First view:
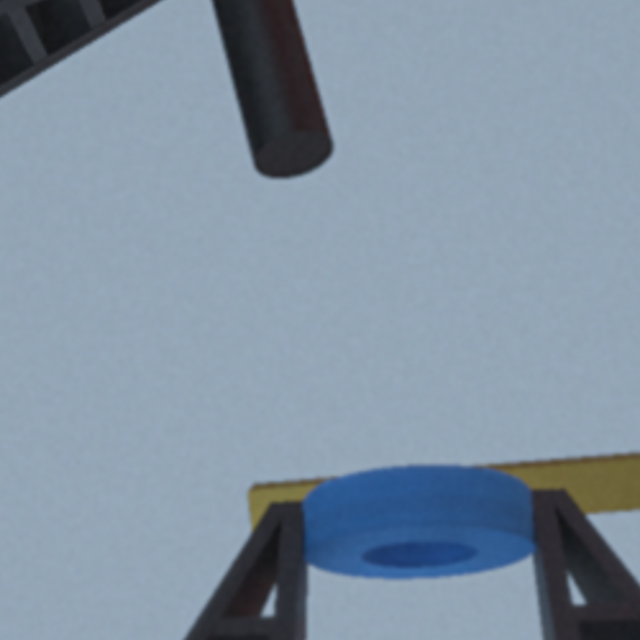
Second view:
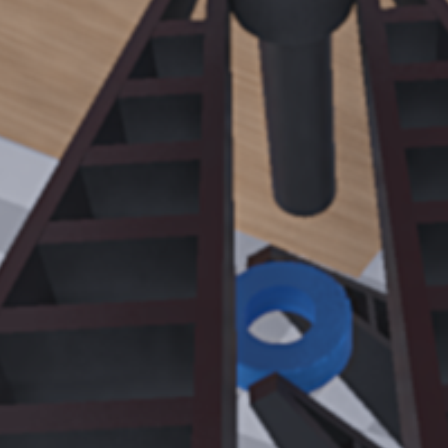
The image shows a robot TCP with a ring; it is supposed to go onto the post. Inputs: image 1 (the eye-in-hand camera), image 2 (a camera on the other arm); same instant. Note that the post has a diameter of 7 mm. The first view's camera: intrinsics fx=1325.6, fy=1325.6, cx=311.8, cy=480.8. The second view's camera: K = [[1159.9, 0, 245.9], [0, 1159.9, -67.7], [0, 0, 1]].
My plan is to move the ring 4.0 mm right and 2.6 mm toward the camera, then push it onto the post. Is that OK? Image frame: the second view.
Not yet. Swing the ring's tail end 12 degrees away from the camera, pivoting on its leading end. Then make that move, and guide it straight on.
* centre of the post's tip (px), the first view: [293, 156]
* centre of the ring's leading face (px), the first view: [416, 496]
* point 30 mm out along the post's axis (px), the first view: [382, 487]
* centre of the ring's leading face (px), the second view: [279, 313]
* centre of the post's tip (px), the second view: [304, 189]
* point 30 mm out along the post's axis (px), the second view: [313, 329]
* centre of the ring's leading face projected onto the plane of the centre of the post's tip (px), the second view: [265, 172]
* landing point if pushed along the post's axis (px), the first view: [327, 172]
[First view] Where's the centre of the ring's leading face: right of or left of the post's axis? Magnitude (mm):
right, 2.4 mm
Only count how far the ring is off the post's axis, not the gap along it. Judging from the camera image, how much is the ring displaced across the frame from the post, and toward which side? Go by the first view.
2.4 mm toward the right
